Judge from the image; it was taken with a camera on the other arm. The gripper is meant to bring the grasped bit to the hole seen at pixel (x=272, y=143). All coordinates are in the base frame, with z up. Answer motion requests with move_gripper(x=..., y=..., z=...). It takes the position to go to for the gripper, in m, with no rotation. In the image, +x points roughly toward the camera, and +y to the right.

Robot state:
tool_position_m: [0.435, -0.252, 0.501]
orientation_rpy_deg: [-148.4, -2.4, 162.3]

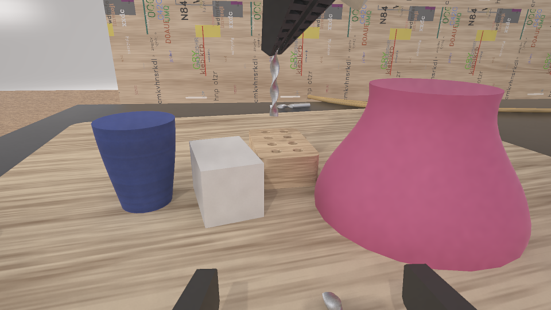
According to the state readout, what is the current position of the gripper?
[0.435, -0.252, 0.501]
